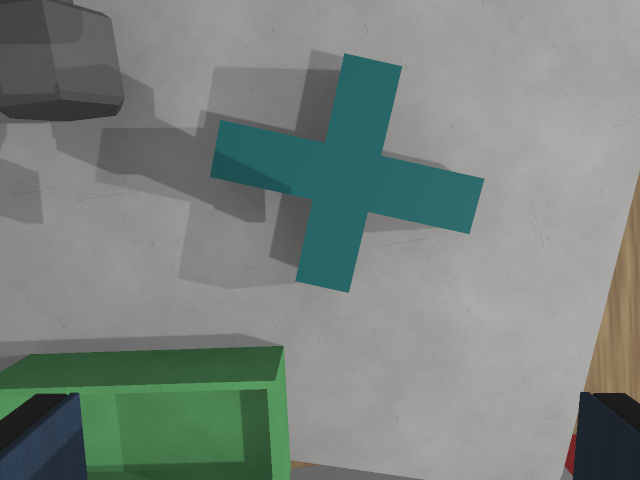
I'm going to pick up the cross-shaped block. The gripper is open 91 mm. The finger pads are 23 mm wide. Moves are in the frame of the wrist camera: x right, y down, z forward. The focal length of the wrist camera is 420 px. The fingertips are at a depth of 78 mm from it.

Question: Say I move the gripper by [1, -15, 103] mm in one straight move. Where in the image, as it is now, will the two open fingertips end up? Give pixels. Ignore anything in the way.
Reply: [221, 296] and [432, 295]

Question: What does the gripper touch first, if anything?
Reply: Nothing

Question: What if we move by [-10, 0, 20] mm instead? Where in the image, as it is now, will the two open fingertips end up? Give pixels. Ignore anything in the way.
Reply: [91, 405] and [477, 405]
